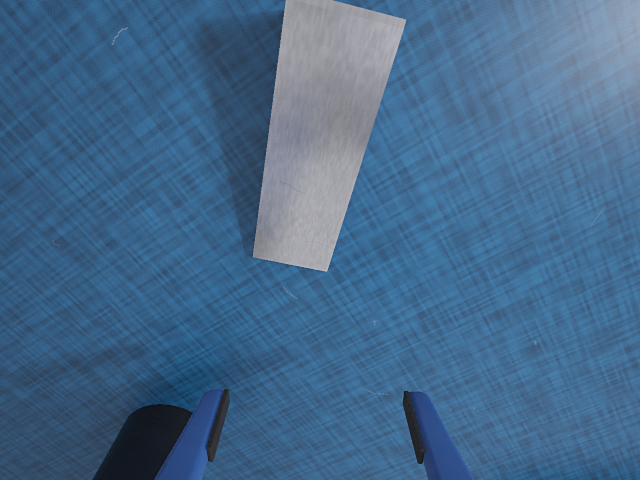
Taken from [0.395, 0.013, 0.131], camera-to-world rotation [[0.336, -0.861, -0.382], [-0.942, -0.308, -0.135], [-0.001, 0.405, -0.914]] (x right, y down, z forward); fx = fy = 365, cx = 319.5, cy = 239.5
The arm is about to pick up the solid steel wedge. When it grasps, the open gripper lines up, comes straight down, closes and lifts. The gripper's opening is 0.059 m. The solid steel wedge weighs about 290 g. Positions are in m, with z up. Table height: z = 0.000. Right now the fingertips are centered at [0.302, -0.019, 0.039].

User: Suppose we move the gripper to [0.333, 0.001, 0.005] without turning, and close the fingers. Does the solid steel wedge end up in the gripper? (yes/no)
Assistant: no

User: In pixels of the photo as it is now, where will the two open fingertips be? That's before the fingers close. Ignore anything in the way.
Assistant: [219, 255] and [373, 257]
